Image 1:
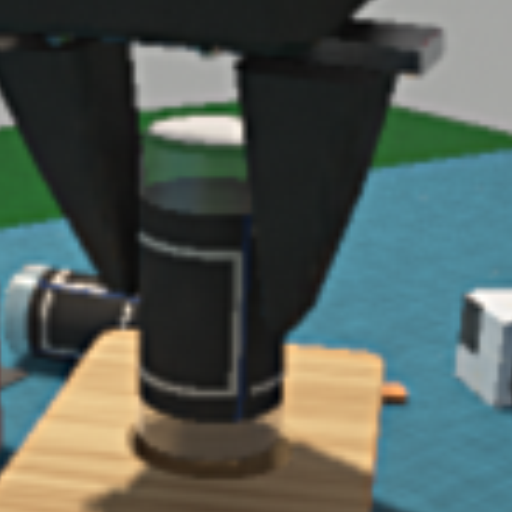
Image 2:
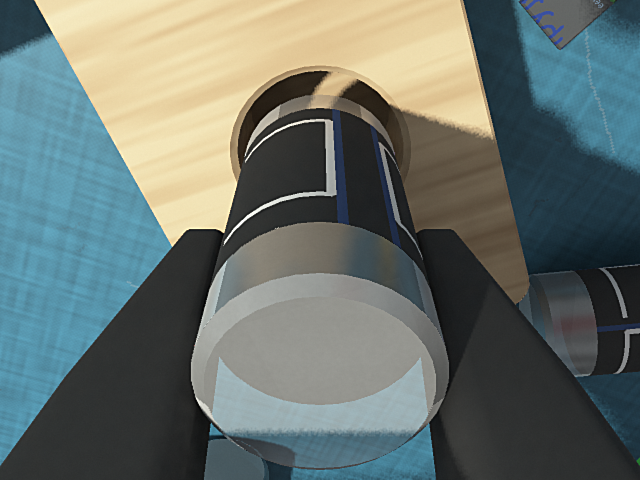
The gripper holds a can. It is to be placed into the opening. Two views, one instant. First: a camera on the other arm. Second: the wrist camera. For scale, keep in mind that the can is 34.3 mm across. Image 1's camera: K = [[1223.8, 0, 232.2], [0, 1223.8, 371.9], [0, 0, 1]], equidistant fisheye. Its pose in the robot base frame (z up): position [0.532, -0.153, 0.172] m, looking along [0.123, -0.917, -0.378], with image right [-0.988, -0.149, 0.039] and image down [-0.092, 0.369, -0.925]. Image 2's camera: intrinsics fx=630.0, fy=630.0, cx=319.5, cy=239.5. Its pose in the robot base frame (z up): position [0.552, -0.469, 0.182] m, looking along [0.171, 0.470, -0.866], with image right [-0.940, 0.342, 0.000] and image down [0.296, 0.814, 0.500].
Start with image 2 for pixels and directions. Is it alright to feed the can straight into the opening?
Yes. It's lined up and straight, so slide it straight in.
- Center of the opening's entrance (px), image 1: (212, 439)
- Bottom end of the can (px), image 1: (209, 435)
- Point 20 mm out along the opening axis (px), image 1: (215, 362)
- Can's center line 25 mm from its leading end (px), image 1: (212, 337)
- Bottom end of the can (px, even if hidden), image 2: (320, 164)
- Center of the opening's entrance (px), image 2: (320, 156)
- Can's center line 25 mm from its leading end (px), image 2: (320, 215)
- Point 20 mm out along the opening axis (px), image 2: (320, 193)
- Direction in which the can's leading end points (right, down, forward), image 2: [0.00, -0.51, 0.86]
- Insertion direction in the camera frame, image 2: [0.00, -0.50, 0.87]
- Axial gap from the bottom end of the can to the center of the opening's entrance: 1.7 mm
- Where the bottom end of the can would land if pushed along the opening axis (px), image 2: (320, 161)
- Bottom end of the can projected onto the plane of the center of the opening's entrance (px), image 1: (209, 441)
